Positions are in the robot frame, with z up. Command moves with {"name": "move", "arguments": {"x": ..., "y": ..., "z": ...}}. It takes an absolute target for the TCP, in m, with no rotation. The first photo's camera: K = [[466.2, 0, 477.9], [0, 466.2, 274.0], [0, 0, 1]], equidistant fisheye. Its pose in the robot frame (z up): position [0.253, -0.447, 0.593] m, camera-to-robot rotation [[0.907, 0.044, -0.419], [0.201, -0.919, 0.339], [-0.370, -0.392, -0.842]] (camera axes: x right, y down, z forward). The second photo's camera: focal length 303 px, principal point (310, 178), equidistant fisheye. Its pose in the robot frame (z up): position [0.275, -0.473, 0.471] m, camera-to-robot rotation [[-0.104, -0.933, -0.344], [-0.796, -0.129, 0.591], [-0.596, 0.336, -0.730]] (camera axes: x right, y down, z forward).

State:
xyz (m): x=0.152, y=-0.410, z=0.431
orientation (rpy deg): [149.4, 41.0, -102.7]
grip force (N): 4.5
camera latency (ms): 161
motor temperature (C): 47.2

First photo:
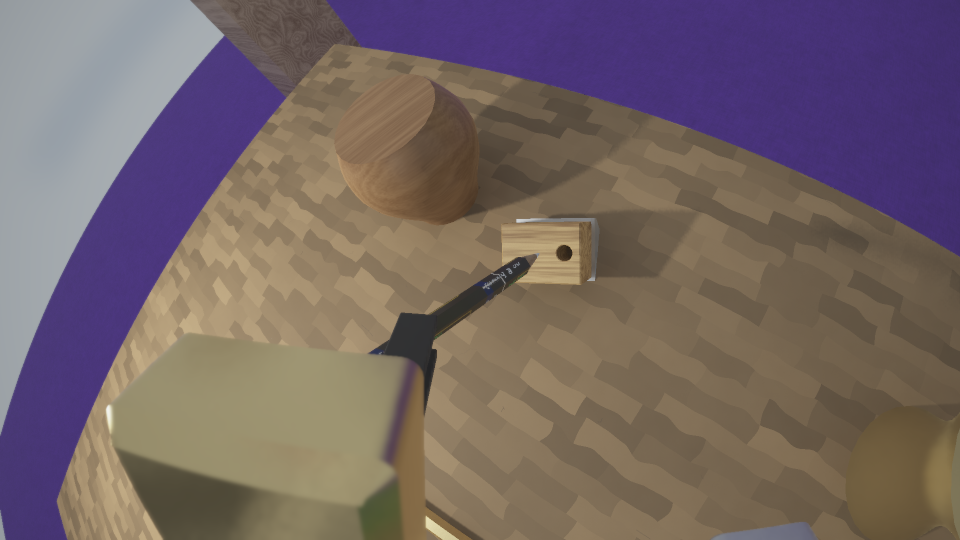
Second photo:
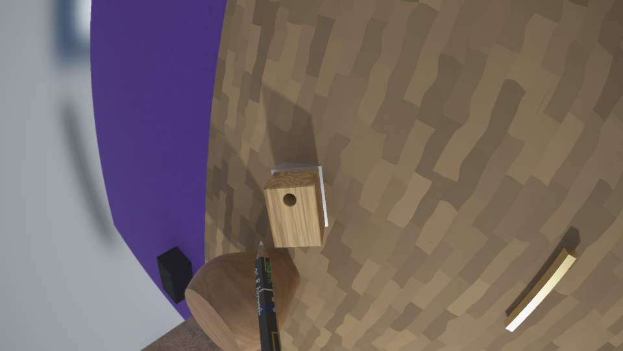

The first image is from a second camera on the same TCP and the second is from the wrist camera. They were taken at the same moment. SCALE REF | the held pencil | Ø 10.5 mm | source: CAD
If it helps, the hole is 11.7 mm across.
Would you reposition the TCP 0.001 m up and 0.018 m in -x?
{"name": "move", "arguments": {"x": 0.134, "y": -0.410, "z": 0.432}}
